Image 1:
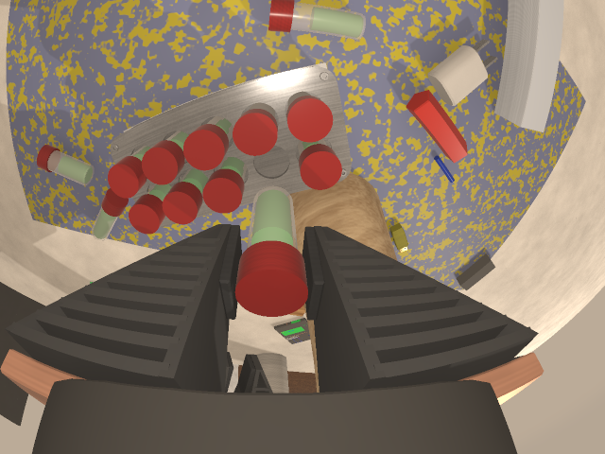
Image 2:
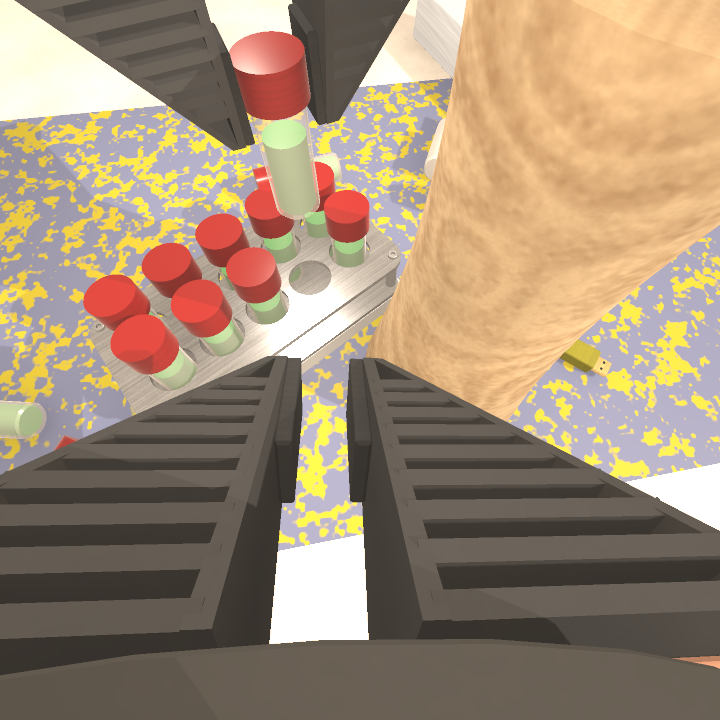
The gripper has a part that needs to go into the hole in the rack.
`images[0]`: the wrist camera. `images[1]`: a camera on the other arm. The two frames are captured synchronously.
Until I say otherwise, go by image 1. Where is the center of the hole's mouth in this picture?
(271, 162)
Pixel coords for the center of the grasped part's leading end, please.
(273, 202)
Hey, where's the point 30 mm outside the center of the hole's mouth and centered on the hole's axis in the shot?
(270, 188)
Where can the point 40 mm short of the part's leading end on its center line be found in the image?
(271, 279)
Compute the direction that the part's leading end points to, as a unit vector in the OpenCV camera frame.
[-0.06, -0.57, 0.82]
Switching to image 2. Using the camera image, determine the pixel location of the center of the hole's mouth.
(310, 277)
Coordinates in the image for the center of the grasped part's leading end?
(298, 204)
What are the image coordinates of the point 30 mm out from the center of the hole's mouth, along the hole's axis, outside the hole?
(298, 226)
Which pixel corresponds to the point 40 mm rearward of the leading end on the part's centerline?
(271, 77)
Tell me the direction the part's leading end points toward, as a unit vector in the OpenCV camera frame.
[0.02, 0.42, 0.91]
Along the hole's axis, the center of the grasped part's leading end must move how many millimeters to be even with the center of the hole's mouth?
40 mm
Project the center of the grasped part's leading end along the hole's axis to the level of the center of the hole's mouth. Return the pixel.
(313, 277)
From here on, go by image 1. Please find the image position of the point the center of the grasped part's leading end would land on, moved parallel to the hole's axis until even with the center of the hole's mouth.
(274, 164)
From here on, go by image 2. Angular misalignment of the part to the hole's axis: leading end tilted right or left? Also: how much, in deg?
0 deg
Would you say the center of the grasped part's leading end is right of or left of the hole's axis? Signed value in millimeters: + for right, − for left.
2
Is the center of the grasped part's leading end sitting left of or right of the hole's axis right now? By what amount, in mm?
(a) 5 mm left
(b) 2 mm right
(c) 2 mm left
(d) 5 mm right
b
